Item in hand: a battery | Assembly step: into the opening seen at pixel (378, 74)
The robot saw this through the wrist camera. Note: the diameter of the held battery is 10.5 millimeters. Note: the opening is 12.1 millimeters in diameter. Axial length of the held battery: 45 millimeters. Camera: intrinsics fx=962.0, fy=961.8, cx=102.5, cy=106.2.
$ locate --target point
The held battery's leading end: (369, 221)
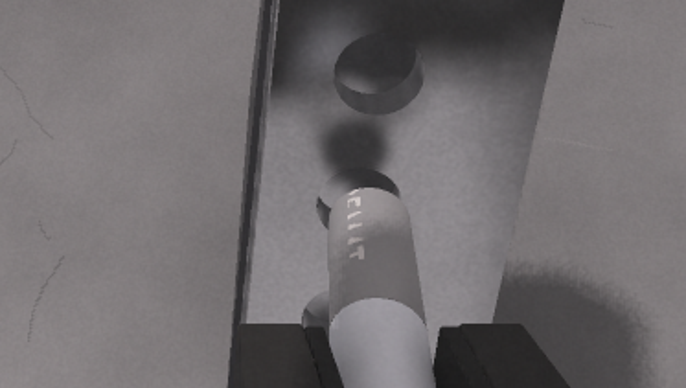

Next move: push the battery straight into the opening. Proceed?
No. Tilt the battery's back end 3 deg right, pivoting on its tip. Shift the battery 5.6 mm right and 15.8 mm closer to the camera. Then guide it straight in.
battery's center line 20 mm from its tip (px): (375, 308)
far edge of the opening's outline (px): (387, 114)
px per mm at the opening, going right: 7.6
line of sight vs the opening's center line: 22 deg
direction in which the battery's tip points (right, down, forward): [0.21, -0.39, 0.90]
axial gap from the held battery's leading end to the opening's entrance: 10.9 mm
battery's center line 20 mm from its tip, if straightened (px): (385, 308)
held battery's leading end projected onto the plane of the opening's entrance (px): (361, 183)
